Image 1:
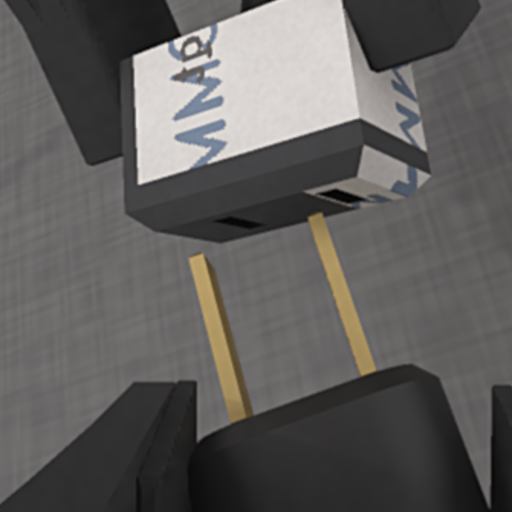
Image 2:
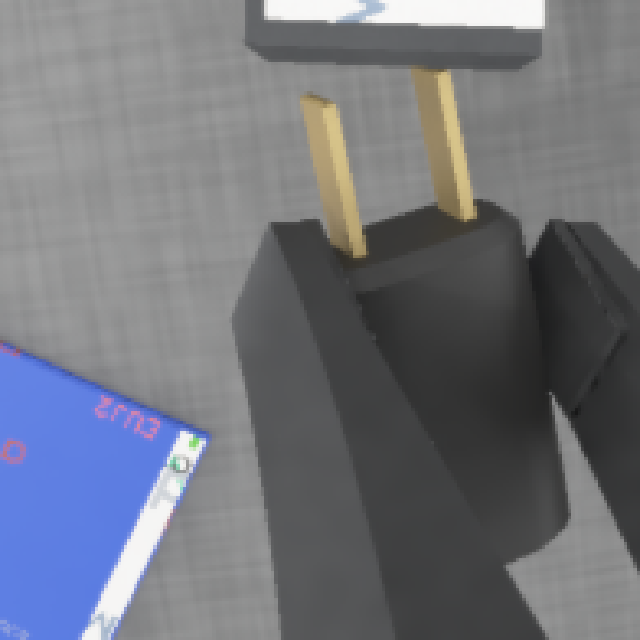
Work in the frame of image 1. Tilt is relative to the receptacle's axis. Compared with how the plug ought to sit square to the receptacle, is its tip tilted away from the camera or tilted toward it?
Away from the camera
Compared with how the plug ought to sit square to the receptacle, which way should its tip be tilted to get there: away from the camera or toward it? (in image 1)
Toward it
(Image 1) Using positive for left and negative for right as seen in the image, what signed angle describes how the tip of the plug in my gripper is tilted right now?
11°
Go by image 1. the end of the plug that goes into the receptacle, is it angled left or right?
left
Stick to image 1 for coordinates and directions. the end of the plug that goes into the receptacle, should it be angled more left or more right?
right
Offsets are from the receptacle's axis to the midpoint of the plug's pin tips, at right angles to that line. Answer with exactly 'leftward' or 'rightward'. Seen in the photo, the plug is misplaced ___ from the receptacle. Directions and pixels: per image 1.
leftward
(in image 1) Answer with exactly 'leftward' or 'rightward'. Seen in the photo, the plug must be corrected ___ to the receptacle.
rightward
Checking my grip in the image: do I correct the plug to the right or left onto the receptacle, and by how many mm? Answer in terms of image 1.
Right, 3.6 mm
